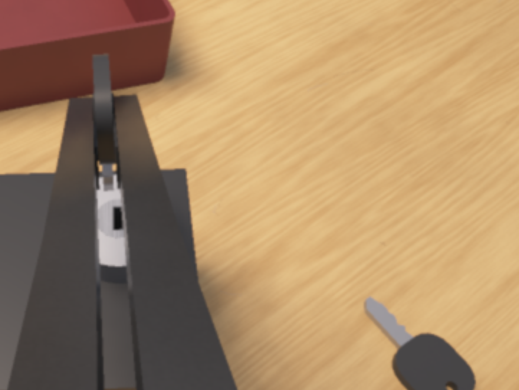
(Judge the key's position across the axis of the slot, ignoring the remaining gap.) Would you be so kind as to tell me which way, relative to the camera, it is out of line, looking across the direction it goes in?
Toward the camera
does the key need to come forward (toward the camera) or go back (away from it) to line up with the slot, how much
back, 2.2 mm
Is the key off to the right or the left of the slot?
It's off to the left.
